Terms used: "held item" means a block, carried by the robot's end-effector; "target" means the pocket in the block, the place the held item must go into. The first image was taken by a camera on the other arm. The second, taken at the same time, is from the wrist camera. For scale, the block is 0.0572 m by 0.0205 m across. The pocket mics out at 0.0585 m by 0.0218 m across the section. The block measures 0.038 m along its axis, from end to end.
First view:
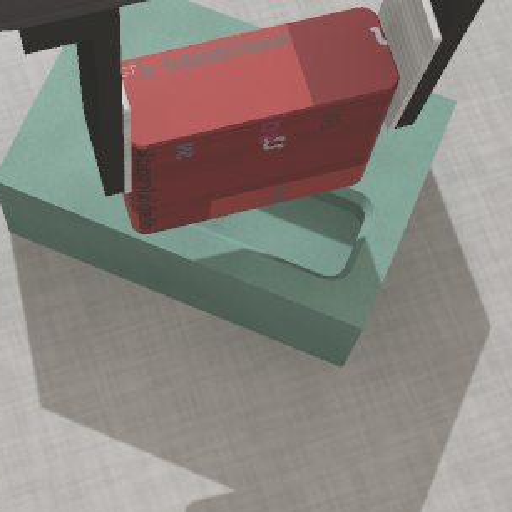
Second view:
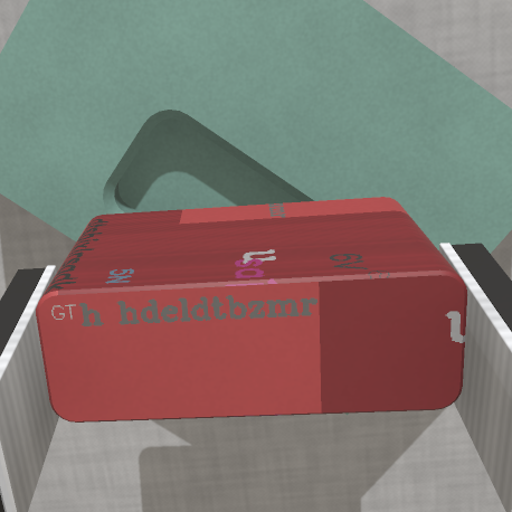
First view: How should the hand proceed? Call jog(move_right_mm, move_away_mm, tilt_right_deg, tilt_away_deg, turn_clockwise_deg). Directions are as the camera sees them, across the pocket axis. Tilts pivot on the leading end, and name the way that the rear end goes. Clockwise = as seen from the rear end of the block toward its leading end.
jog(2.8, 0.7, 0, 0, 38)
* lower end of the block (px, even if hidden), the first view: [239, 172]
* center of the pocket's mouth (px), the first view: [247, 197]
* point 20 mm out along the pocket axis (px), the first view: [254, 155]
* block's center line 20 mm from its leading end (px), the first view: [246, 126]
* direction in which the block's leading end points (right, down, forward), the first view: [0.00, 0.24, 0.97]
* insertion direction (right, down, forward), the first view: [0.00, 0.24, 0.97]
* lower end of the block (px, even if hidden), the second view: [243, 258]
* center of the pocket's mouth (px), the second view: [256, 239]
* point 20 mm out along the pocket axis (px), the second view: [260, 274]
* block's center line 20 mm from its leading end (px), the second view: [245, 300]
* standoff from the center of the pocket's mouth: 13 mm
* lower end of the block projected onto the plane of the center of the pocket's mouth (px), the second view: [242, 238]
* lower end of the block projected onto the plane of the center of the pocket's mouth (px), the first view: [235, 198]
